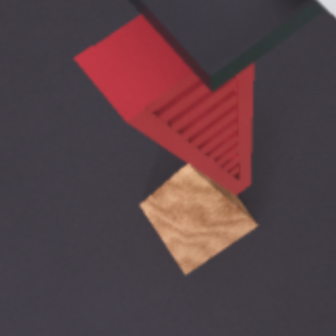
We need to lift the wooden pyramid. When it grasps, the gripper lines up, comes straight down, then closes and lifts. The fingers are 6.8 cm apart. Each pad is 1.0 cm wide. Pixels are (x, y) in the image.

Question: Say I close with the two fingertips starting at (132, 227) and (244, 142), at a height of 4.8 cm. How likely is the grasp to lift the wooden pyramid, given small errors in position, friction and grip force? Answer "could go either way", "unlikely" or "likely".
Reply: likely
